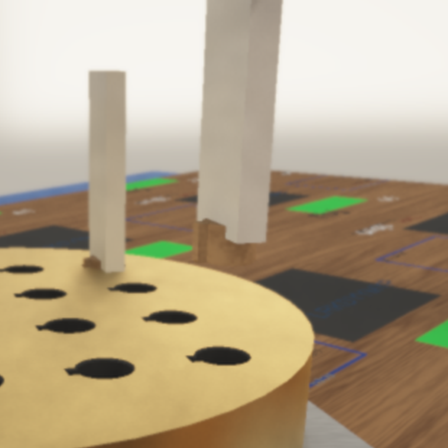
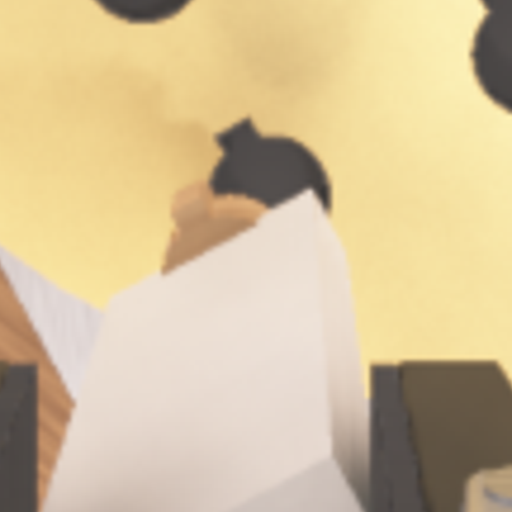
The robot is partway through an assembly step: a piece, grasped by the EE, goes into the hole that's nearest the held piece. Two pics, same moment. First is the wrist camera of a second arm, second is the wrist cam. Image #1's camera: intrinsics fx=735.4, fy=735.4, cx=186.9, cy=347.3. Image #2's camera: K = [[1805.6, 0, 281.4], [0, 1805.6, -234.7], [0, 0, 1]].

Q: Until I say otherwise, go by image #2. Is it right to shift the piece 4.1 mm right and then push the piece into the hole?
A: Yes. It's already straight, so go ahead.
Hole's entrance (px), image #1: (222, 355)
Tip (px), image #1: (227, 260)
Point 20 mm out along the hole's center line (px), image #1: (226, 283)
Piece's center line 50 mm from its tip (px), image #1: (239, 47)
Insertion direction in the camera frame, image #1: [-0.04, 0.94, 0.33]
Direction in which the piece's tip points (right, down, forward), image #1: [-0.04, 0.94, 0.33]
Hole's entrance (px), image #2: (269, 196)
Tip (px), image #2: (229, 257)
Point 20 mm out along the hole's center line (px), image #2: (268, 239)
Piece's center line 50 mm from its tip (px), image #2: (212, 425)
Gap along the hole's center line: 27.2 mm
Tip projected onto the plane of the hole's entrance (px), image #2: (236, 197)
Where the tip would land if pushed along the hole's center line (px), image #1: (222, 360)
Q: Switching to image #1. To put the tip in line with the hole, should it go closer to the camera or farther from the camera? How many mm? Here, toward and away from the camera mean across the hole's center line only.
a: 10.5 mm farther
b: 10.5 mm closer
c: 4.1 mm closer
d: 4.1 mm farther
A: d
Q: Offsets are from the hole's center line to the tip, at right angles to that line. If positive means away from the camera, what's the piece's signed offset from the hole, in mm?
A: -4.1 mm
